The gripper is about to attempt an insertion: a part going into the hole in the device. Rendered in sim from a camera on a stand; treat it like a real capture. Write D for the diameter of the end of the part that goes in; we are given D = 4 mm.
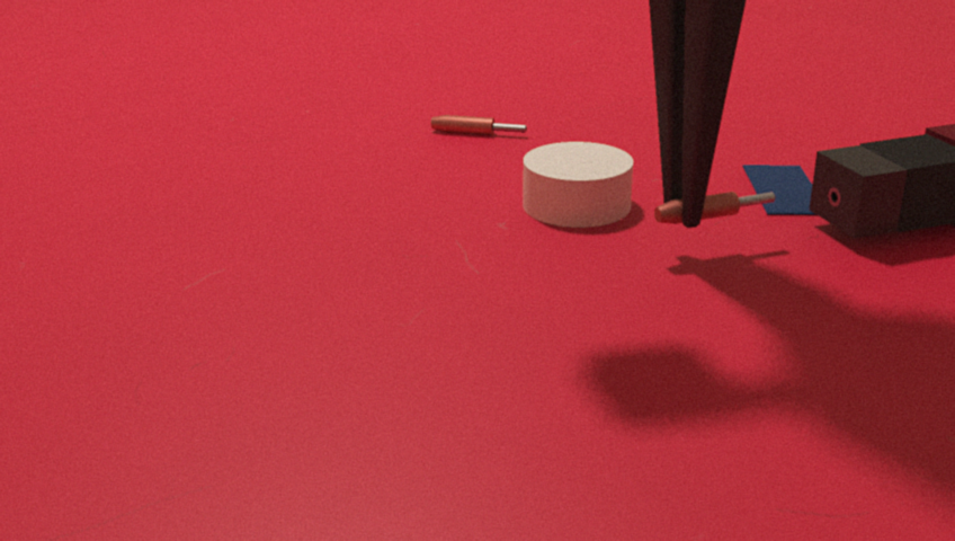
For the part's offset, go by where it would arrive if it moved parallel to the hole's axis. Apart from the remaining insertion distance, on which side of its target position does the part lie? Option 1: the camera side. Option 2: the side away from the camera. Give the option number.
2

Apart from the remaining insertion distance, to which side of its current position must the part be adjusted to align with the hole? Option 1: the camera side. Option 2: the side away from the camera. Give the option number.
1

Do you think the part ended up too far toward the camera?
No

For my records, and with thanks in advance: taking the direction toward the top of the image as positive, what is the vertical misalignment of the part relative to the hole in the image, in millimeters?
+4 mm

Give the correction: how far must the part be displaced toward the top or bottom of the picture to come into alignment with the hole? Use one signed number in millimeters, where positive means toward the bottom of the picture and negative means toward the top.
+4 mm

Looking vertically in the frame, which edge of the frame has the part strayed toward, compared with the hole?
The top edge
